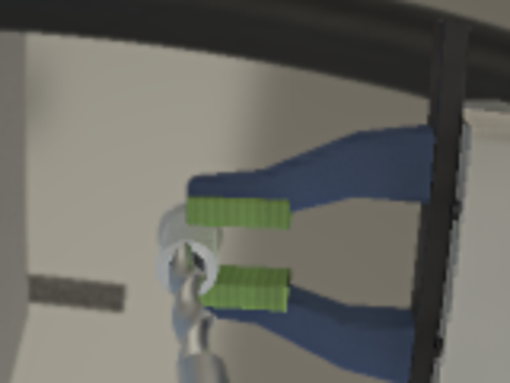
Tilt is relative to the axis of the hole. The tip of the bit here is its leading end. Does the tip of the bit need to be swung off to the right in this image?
Yes.

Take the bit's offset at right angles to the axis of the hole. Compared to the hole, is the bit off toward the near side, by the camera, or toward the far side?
Toward the near side, 3.5 mm.
